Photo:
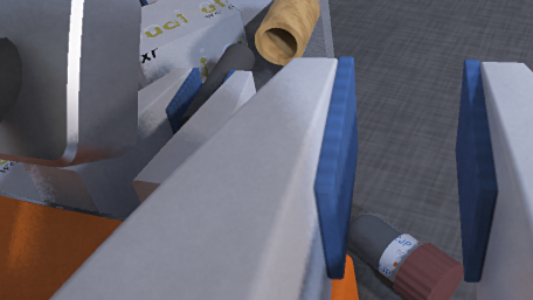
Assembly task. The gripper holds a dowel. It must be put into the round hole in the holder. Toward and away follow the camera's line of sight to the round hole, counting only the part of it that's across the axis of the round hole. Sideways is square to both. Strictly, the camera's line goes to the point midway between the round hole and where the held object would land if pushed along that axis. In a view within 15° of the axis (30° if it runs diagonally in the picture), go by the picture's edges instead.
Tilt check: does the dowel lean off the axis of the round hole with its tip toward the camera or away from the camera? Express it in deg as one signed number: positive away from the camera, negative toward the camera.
1

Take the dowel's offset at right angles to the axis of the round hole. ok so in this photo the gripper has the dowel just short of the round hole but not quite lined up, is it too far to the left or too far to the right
too far to the left

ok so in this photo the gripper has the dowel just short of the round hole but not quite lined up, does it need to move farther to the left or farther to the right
farther to the right

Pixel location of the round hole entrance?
(279, 44)

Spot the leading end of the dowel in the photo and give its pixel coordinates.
(239, 57)

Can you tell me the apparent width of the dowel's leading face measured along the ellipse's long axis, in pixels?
32 px

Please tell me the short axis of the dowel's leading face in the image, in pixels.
25 px

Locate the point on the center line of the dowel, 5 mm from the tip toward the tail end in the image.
(235, 64)

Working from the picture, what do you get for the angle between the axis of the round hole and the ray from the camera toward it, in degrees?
38°

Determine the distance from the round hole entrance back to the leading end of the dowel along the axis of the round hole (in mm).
11.2 mm

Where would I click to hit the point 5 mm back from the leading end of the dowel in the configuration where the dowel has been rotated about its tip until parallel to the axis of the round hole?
(235, 64)

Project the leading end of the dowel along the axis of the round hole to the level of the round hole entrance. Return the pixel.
(248, 41)

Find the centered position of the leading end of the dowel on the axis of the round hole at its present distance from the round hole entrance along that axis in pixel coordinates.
(271, 59)

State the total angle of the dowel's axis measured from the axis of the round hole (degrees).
2°
